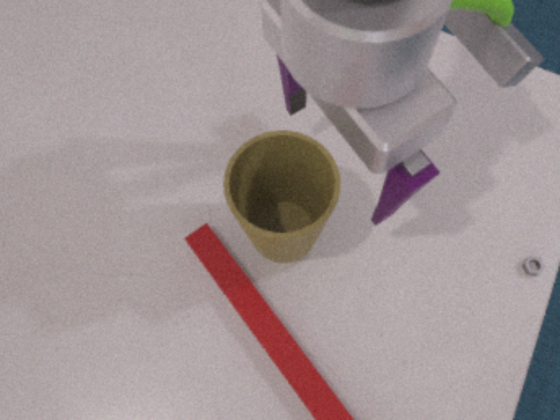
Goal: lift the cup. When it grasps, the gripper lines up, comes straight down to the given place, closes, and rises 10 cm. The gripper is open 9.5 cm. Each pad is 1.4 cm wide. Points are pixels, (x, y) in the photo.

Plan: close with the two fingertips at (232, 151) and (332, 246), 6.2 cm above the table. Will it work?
Yes
